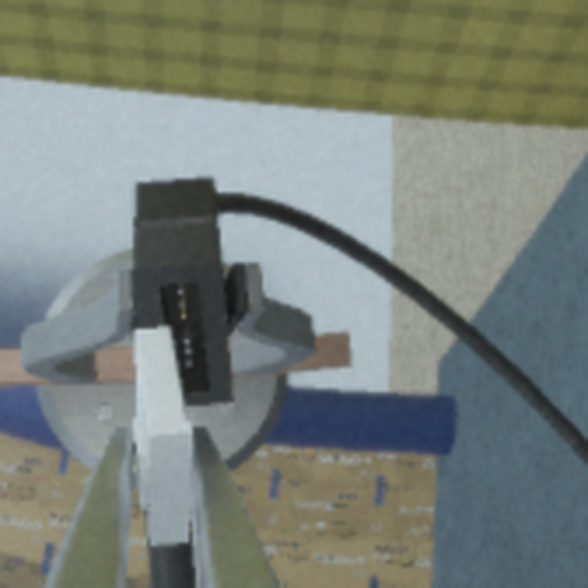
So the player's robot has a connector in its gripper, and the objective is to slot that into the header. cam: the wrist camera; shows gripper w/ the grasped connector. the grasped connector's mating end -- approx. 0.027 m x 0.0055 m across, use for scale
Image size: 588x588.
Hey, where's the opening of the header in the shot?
(186, 341)
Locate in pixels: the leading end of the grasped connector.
(153, 385)
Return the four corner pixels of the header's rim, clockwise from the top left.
(158, 285), (198, 282), (210, 391), (175, 393)
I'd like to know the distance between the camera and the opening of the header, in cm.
16.7 cm
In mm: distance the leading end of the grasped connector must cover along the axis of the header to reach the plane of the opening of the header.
9 mm
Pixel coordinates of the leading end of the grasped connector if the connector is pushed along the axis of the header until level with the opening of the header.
(153, 343)
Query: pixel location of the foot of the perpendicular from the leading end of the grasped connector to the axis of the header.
(187, 383)
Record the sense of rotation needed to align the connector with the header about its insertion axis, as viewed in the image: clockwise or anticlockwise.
anticlockwise
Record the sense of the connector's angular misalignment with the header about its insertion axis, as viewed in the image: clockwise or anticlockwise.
clockwise
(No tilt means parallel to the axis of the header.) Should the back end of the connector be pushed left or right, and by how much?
Left, 6.5°
